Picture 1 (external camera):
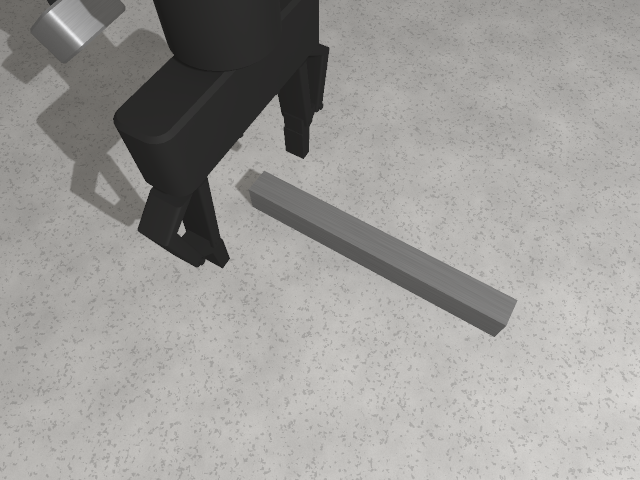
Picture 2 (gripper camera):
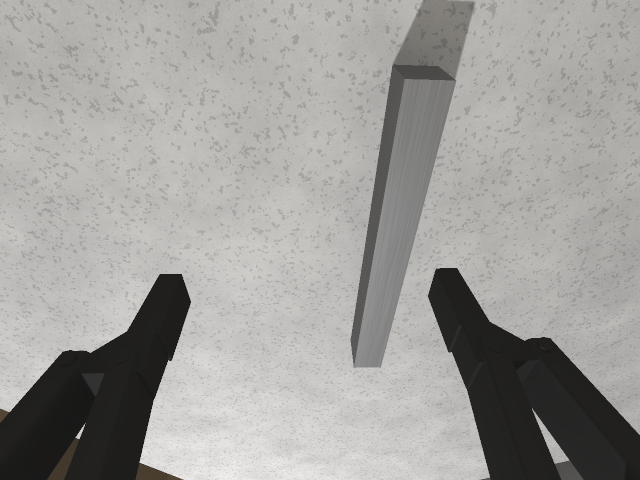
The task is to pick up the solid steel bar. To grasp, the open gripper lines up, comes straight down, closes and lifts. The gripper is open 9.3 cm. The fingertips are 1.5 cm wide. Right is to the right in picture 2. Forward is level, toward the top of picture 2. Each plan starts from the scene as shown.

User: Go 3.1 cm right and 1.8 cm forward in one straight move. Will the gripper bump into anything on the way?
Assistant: No.

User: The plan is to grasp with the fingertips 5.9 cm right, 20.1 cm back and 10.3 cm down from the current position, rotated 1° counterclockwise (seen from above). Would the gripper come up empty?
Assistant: Yes.

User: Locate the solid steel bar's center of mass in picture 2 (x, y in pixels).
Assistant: (385, 255)
